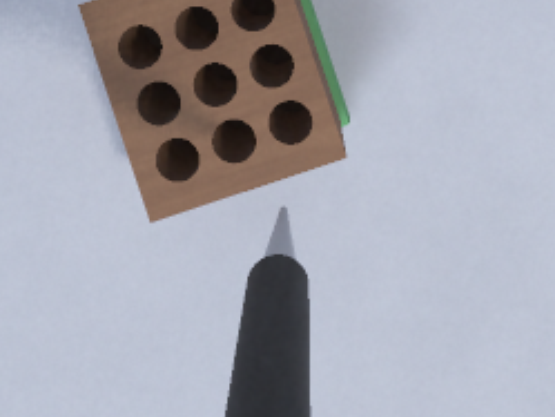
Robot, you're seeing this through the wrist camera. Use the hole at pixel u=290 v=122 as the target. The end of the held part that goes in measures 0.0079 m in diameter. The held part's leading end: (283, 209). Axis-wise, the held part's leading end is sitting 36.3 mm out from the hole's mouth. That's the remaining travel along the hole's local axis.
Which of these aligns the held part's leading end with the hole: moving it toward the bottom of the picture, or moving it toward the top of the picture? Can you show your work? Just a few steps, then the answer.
Leading end at (283, 209), hole at (290, 122)
Gap along the axis ≈ 36.3 mm
Pushed straight in, it lands at (287, 163)
Its miss has a component of 41.3 px toward the bottom of the picture
Scale that way ≈ 3.72 px/mm
Offset = 41.3 / 3.72 = 11.1 mm
Answer: Up
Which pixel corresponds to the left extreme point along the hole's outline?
(268, 122)
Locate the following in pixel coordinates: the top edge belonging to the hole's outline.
(290, 100)
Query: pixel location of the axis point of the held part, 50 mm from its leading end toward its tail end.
(275, 312)
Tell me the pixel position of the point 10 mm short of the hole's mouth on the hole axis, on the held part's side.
(289, 131)
